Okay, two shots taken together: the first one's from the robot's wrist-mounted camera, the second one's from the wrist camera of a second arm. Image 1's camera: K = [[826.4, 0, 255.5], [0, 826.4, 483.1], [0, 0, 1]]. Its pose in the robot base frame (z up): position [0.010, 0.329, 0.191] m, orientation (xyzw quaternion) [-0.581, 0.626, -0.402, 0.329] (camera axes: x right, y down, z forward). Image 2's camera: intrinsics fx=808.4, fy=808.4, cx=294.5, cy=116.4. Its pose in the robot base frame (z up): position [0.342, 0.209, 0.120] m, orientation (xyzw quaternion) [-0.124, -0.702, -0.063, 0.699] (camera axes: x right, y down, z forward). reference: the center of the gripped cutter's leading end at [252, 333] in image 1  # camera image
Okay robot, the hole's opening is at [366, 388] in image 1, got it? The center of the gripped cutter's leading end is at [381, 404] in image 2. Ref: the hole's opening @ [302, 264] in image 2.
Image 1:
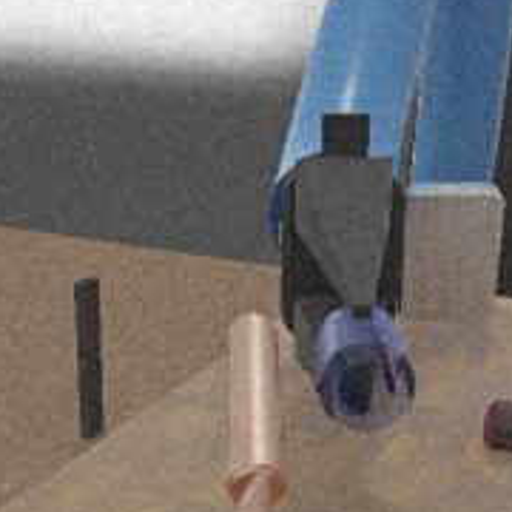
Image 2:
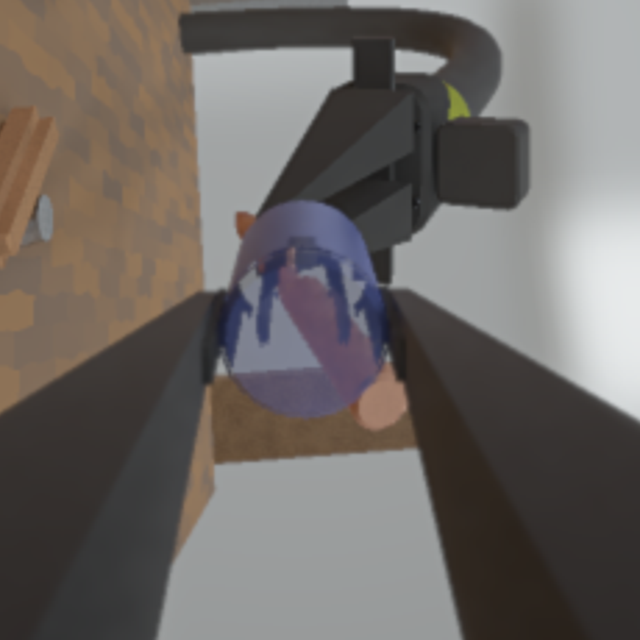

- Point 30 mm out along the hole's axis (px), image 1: [376, 436]
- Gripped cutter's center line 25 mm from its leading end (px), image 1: [254, 394]
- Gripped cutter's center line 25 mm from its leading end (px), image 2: [341, 348]
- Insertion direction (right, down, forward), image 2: [0.00, 0.11, -0.99]
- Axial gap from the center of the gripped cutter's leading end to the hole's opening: 2 mm
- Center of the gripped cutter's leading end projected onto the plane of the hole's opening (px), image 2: [383, 409]
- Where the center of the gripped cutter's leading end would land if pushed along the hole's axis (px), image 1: [253, 330]
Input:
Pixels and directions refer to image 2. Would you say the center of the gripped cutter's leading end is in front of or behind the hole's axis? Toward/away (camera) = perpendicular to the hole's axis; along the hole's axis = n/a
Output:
Behind
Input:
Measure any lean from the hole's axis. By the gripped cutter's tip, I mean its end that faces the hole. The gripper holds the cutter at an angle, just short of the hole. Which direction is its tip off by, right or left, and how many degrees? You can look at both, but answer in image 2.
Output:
Right, 15 degrees
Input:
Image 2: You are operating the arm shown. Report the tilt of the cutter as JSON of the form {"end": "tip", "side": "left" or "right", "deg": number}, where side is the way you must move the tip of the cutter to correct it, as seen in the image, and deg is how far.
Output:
{"end": "tip", "side": "left", "deg": 15}
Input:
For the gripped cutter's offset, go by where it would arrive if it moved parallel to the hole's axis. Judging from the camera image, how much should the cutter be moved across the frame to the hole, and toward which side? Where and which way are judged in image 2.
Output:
11 mm toward the left
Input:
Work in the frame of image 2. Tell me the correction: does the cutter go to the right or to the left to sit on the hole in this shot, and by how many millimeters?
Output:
To the left, 11 millimeters
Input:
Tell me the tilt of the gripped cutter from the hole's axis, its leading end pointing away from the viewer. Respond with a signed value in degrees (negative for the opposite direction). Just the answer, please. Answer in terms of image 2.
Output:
6
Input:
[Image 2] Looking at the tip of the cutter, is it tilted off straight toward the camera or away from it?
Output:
Away
